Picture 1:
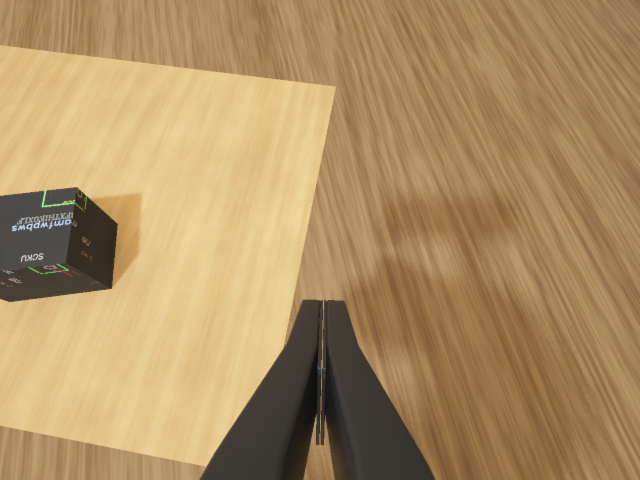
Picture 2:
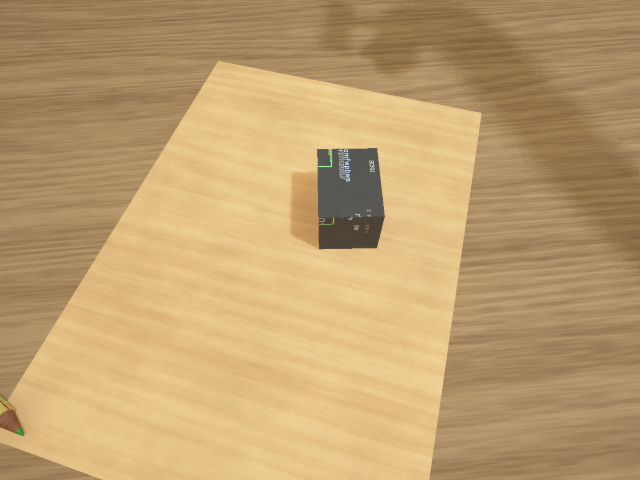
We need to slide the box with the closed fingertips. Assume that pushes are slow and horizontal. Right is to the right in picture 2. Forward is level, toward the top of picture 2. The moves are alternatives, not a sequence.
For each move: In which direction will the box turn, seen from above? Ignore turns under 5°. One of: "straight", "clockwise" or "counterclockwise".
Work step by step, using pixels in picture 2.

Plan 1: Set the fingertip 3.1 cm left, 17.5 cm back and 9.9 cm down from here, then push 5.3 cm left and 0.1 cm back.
Center of mass: (347, 199)
Path: (417, 230) to (346, 231)
Looking along the push, its line passes 2.4 cm left of the center of mass.
Pushing on the left turns it clockwise.
Answer: clockwise

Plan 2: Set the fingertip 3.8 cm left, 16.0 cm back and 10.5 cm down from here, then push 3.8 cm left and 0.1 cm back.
Center of mass: (347, 199)
Path: (404, 217) to (356, 218)
Looking along the push, its line passes 0.9 cm left of the center of mass.
Pushing on the left turns it clockwise.
Answer: clockwise

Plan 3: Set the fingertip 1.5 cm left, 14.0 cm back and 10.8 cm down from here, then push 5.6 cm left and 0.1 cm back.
Center of mass: (347, 199)
Path: (430, 198) to (360, 200)
Looking along the push, its line passes 1.0 cm right of the center of mass.
Pushing on the right turns it counterclockwise.
Answer: counterclockwise

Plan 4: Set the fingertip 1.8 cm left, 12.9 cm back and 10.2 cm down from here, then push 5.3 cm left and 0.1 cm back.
Center of mass: (347, 199)
Path: (425, 183) to (359, 184)
Looking along the push, its line passes 2.1 cm right of the center of mass.
Pushing on the right turns it counterclockwise.
Answer: counterclockwise

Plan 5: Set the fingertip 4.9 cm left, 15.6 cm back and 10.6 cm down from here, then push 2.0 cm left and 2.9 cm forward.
Center of mass: (347, 199)
Path: (390, 214) to (362, 184)
Looking along the push, its line passes 2.6 cm right of the center of mass.
Pushing on the right turns it counterclockwise.
Answer: counterclockwise
